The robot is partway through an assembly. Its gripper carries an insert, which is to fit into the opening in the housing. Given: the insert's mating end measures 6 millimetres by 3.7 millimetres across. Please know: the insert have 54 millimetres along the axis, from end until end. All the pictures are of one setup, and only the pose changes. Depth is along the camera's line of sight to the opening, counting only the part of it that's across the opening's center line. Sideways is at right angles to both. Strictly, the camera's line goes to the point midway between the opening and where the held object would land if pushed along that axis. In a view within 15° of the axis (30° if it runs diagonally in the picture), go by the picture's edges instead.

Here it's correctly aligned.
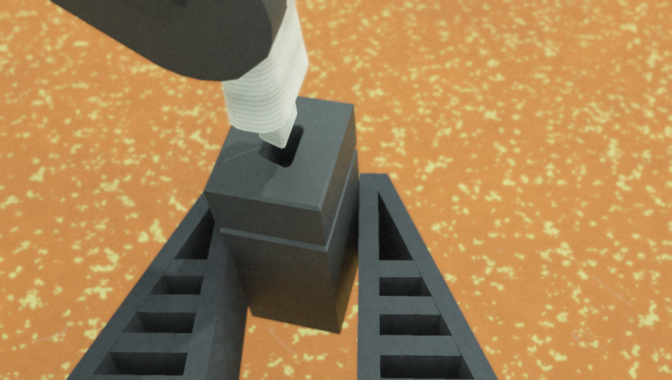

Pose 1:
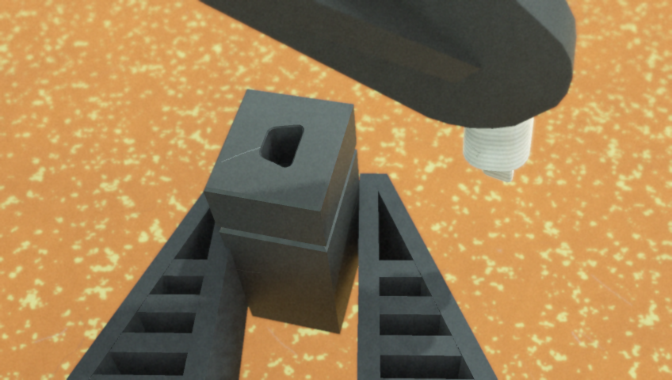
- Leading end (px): (498, 164)
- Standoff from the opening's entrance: 0.3 mm

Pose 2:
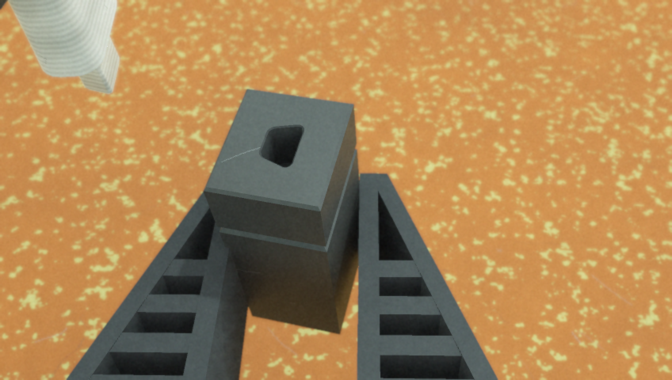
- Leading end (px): (103, 78)
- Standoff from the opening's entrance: 9.0 mm

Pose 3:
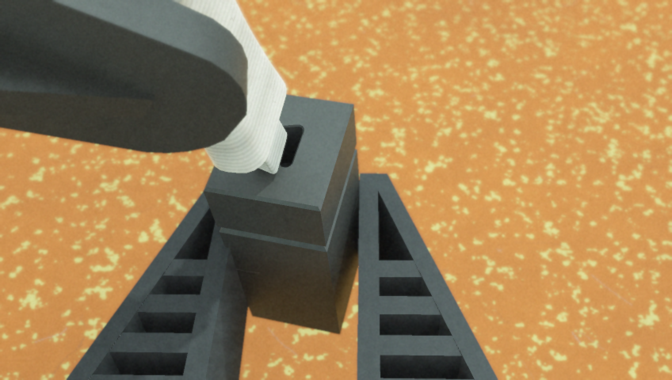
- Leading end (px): (269, 154)
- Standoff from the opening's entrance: 0.6 mm

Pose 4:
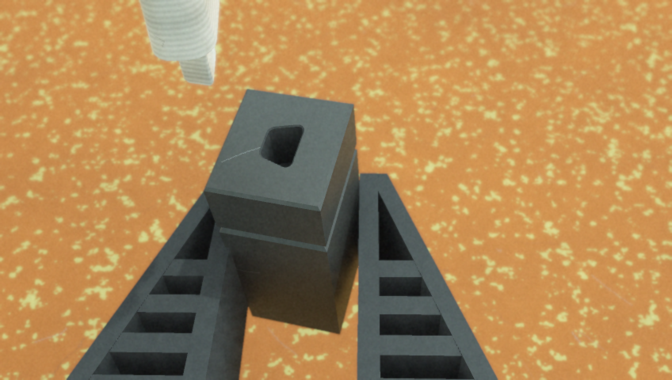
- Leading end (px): (200, 71)
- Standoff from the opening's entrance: 8.8 mm

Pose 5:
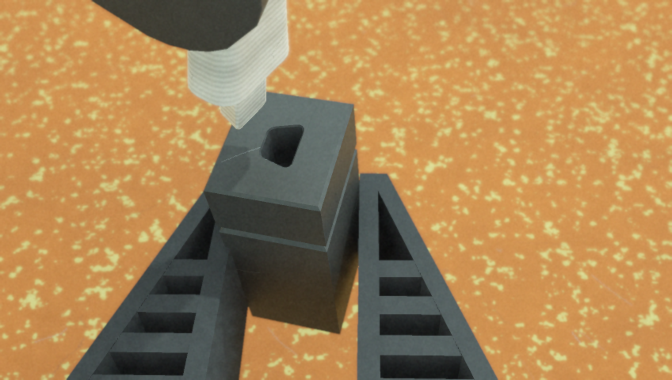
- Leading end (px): (241, 111)
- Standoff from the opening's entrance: 5.4 mm
